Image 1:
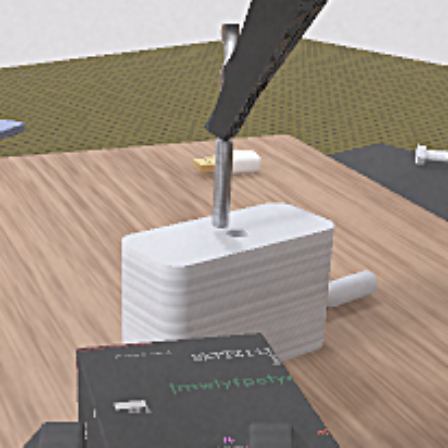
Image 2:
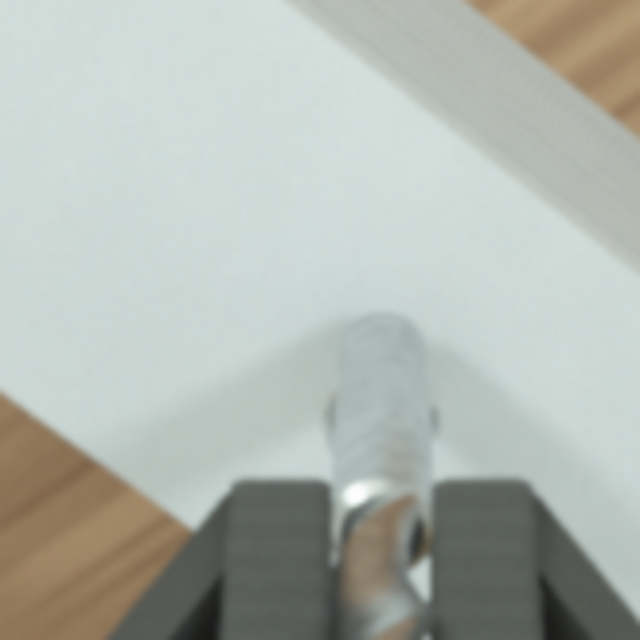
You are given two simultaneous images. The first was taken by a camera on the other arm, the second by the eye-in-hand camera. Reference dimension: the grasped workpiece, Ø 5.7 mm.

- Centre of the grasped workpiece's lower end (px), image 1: [220, 226]
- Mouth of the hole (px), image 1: [237, 233]
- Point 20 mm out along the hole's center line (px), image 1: [240, 173]
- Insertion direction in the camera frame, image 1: [-0.01, 0.89, 0.45]
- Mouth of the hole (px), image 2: [381, 427]
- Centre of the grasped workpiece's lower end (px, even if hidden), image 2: [383, 350]
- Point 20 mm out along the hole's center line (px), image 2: [365, 554]
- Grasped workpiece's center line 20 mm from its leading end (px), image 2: [383, 470]
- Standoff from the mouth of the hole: 1.7 mm
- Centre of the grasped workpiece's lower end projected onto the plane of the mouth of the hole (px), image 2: [384, 341]
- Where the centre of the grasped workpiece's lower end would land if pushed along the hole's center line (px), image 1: [220, 231]

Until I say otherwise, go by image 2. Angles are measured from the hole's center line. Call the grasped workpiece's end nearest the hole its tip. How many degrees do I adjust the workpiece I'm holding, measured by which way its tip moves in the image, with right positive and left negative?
2.5°

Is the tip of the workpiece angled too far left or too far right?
Too far left

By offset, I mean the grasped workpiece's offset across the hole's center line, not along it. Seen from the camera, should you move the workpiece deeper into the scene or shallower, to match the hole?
Deeper

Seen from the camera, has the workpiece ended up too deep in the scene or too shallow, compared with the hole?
Too shallow
